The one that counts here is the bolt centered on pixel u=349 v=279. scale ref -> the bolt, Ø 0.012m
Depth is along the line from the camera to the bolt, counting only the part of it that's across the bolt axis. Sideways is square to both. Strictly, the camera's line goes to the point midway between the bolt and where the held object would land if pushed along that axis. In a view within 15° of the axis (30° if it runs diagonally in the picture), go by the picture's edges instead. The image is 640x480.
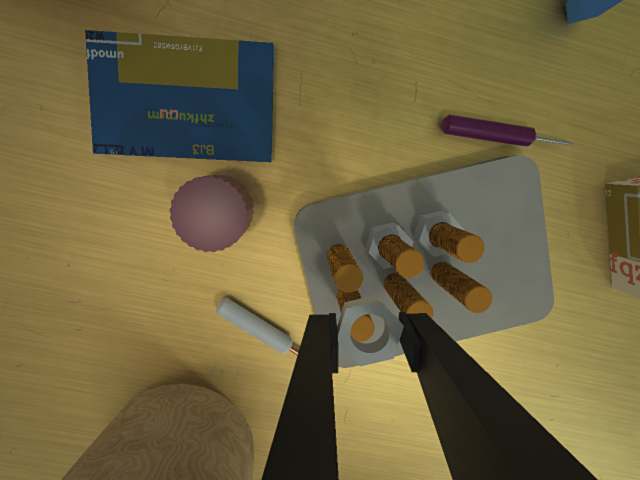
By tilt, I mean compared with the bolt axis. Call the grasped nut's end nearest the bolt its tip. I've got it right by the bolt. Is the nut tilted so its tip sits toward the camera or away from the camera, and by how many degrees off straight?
Tip away from the camera, 10°
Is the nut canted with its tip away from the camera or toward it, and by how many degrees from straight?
Tip away from the camera, 10°
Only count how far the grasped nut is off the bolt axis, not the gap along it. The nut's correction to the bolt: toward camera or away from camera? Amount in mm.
Toward camera, 10.7 mm.
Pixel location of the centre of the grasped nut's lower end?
[366, 325]
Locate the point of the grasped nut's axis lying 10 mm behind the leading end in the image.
[369, 333]
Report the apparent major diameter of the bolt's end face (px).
29
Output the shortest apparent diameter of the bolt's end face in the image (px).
28
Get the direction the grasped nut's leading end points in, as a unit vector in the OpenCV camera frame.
[0.01, -0.03, 1.00]
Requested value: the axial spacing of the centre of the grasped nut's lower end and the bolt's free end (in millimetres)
21.8
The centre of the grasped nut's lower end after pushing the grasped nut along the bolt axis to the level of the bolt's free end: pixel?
[357, 303]
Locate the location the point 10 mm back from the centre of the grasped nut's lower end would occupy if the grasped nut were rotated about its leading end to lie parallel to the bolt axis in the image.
[371, 338]
